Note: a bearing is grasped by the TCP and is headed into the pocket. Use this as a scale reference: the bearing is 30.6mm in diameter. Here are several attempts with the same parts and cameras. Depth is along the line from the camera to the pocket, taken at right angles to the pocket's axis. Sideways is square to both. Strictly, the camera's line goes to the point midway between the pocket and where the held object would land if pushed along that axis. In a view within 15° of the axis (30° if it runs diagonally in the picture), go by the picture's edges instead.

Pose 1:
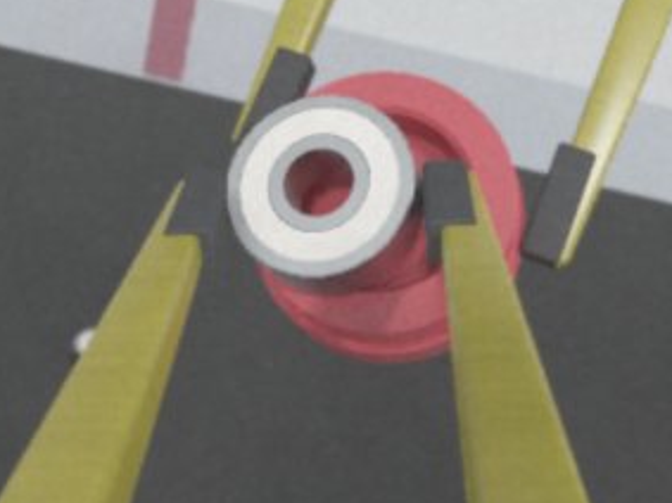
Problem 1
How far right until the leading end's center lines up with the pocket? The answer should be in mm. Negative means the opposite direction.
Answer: 8
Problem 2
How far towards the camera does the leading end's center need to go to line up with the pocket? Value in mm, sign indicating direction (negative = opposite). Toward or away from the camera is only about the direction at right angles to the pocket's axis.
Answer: 0
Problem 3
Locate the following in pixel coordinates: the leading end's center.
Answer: (334, 205)
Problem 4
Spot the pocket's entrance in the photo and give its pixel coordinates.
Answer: (379, 195)
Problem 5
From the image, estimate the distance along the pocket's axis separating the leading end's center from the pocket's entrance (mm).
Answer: 5 mm

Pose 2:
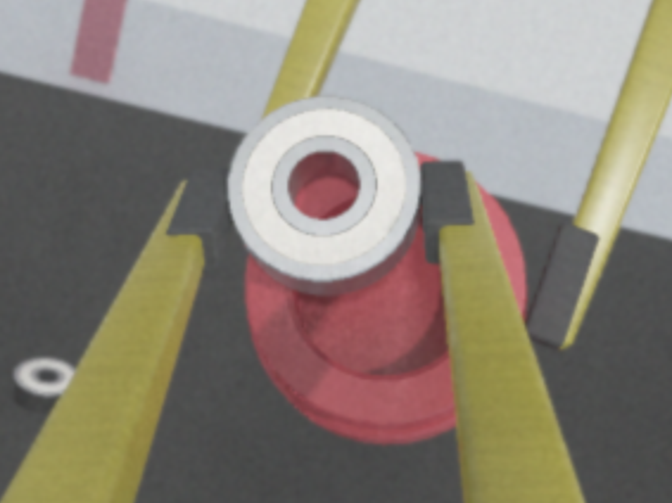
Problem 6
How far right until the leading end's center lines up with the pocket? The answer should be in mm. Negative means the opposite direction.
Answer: 9
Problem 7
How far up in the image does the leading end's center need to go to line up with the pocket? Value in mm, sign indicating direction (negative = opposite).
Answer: -11
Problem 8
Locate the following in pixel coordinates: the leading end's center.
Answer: (329, 205)
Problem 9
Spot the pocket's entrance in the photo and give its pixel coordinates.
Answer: (384, 279)
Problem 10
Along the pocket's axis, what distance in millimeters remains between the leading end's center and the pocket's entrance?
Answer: Hard to tell from nearly end-on: about 0 to 16 mm. A look from the side would help.
